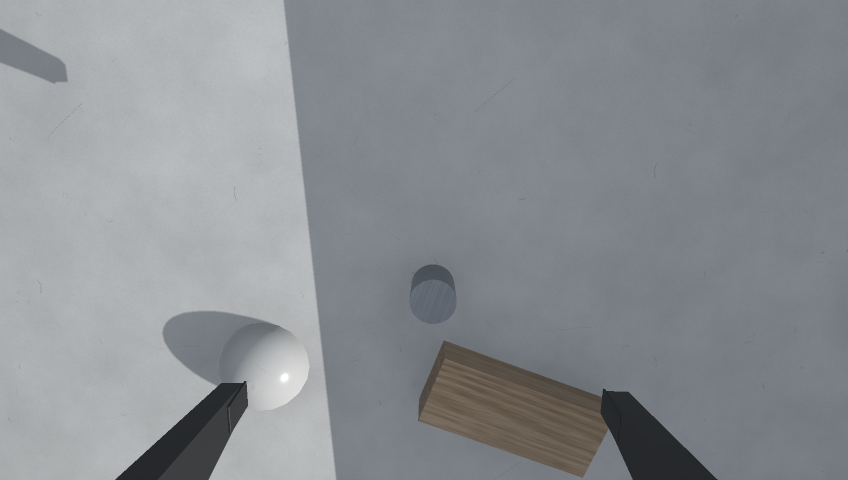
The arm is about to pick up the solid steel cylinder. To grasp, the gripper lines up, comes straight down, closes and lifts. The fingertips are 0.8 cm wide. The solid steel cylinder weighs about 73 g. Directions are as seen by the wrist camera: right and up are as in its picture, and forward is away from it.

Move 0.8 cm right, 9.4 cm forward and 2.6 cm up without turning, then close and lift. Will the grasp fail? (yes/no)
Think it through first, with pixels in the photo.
Open fingertips: [327, 284] and [554, 288]
Their height above the table: 1.6 cm
Way in: clear.
The fingers overlap it by 0.9 cm from their tips.
Width at the pads: 2.1 cm
Once gripped, the pads press on it about 5° from head-on.
Weight: about 73 g
Center of mass: [432, 293], 0.5 cm horizontally from the middle of where it's gripped
The pads can hold that.
Answer: no
